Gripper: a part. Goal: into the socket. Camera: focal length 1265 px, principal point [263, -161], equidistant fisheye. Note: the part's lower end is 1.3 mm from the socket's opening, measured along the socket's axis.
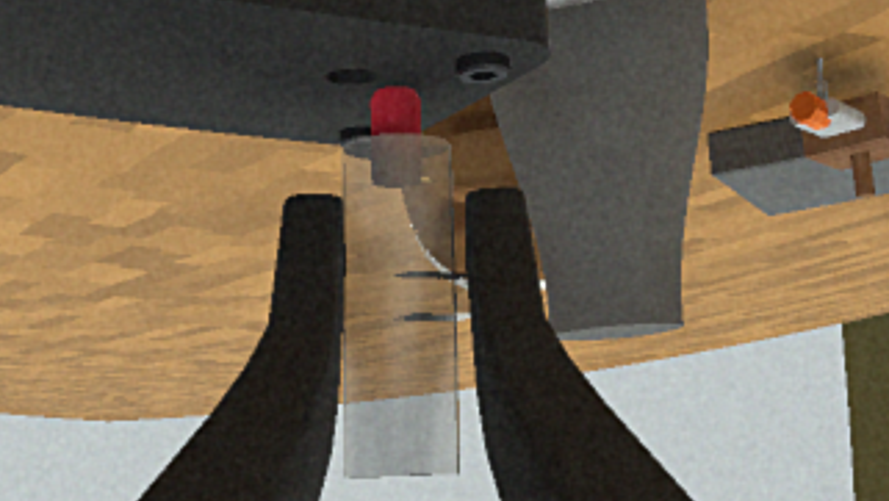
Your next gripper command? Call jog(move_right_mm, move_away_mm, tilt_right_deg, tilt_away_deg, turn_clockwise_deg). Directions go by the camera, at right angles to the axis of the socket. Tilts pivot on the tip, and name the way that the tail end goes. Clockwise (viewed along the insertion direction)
jog(-3.7, -1.0, 0, 0, 0)
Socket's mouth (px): [351, 76]
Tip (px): [395, 93]
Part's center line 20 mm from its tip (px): [400, 325]
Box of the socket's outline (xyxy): [325, 68, 378, 84]
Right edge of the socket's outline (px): [378, 76]
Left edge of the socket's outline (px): [325, 77]
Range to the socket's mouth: 10.8 cm
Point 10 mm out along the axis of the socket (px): [353, 190]
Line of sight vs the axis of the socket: 72 deg
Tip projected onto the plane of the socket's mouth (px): [394, 79]
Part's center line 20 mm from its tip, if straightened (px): [400, 325]
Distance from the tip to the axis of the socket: 3.8 mm
